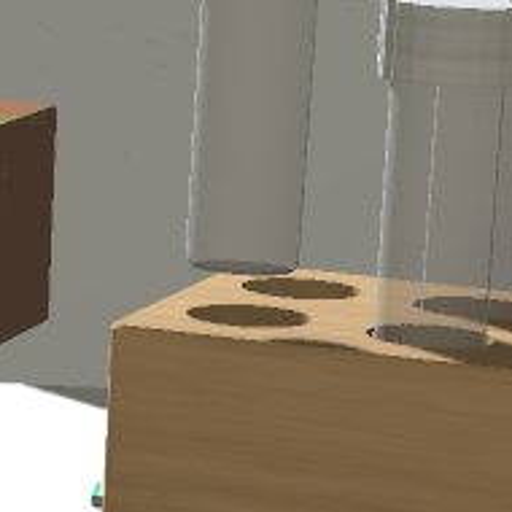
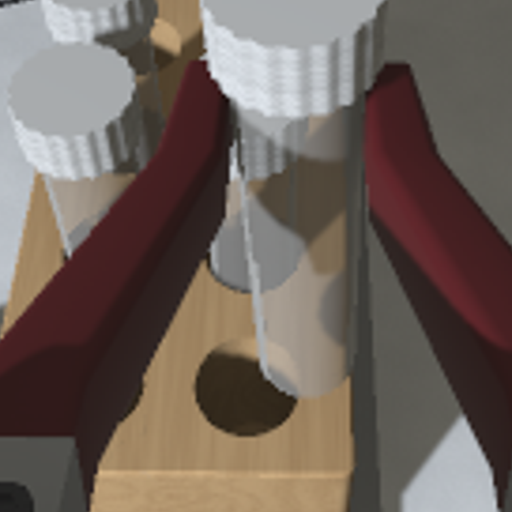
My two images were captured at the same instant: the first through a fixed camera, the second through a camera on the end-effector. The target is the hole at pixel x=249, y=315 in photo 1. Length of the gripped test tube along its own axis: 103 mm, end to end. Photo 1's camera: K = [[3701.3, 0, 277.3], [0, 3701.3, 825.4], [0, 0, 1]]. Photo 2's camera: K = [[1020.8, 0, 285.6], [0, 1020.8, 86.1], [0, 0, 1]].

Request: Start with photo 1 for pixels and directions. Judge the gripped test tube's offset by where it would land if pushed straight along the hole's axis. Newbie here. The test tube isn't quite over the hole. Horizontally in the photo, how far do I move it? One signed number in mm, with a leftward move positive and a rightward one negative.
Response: -1.8 mm

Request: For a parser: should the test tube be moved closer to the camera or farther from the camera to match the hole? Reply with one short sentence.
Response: It should be moved farther from the camera.

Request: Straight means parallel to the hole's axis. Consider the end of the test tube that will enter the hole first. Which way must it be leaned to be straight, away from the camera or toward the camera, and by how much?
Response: Away from the camera, 2°

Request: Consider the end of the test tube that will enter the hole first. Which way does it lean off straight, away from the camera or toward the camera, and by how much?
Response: Toward the camera, 2°

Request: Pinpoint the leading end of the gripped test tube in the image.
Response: [241, 267]

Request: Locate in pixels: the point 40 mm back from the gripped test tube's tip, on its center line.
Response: [257, 31]

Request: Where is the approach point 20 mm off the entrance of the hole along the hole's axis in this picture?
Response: [255, 202]

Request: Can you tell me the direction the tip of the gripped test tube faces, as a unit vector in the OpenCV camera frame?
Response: [-0.07, 0.96, 0.28]

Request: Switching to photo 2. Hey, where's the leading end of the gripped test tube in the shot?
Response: [306, 354]

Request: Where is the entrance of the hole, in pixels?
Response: [247, 384]

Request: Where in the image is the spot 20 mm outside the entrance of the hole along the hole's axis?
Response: [244, 339]

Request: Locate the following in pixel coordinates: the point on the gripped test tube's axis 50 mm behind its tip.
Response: [301, 215]

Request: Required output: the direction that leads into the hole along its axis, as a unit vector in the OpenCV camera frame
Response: [0.00, 0.66, 0.75]

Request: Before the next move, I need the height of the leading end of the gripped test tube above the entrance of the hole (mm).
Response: 10.4 mm

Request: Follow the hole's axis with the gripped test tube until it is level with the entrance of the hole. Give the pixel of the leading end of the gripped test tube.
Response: [306, 377]

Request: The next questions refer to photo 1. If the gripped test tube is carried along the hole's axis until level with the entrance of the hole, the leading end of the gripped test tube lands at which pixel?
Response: [238, 327]

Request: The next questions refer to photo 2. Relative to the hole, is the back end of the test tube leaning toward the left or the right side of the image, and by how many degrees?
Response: Toward the left side, 2 degrees

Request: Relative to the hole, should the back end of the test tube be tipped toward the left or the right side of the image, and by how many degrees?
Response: Toward the right side, 2 degrees
